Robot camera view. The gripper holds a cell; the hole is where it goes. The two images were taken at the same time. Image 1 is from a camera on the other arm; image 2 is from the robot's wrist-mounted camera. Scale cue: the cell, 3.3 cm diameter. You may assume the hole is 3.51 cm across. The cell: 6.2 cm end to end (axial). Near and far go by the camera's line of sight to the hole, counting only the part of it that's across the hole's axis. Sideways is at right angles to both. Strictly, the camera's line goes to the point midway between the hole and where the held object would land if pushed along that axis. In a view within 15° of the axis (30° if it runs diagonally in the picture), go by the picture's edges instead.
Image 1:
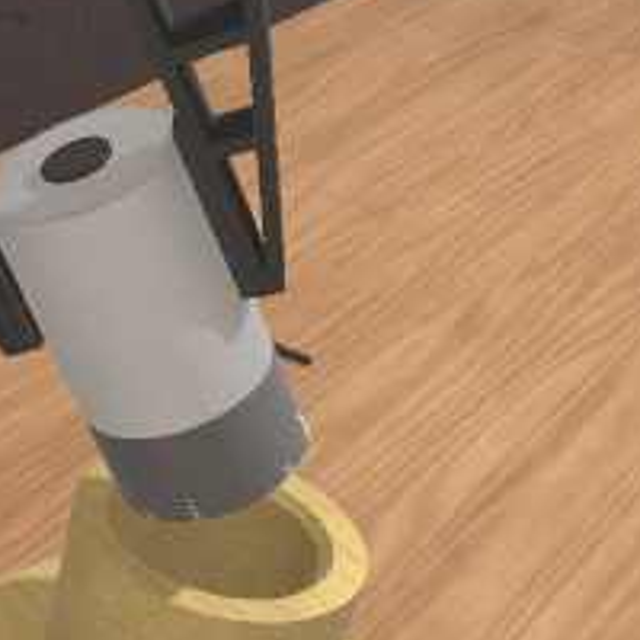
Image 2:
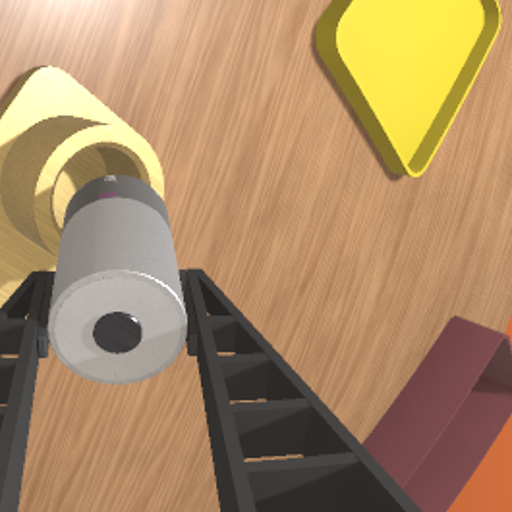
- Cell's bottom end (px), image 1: [211, 456]
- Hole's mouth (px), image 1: [218, 526]
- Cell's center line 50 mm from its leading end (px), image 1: [103, 219]
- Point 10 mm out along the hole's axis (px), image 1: [230, 480]
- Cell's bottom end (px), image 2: [116, 222]
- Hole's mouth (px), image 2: [102, 198]
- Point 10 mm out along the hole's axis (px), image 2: [117, 205]
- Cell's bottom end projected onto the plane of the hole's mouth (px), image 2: [92, 211]
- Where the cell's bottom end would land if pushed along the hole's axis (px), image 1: [192, 532]
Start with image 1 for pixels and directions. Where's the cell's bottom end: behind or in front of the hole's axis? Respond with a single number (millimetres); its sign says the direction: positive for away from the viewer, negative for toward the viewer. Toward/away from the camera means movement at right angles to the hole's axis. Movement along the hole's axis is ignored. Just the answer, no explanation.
-3.9
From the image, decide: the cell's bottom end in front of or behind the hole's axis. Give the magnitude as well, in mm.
In front, 3.9 mm
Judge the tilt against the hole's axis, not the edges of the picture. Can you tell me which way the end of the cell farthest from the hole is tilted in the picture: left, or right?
Left
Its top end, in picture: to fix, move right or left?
right
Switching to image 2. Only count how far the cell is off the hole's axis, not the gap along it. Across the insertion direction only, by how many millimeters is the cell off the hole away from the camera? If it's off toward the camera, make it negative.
-1.7 mm
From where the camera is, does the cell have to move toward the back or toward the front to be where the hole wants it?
back
